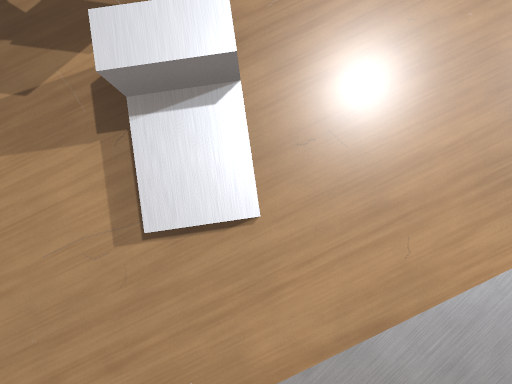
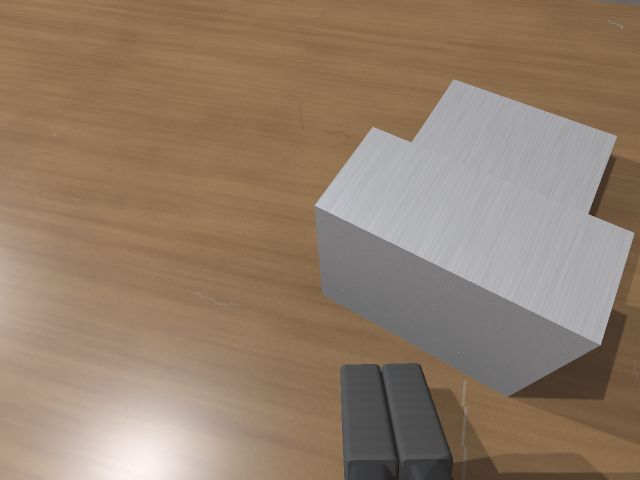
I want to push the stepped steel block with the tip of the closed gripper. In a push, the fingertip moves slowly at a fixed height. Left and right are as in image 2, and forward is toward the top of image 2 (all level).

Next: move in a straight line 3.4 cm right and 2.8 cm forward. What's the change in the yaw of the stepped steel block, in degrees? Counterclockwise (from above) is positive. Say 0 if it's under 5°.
24
